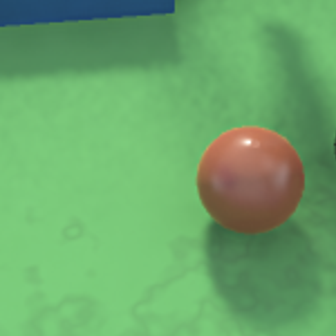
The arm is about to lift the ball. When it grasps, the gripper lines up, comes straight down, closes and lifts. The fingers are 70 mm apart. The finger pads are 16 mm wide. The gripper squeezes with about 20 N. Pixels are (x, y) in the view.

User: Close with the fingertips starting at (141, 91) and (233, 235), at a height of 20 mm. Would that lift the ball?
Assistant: No
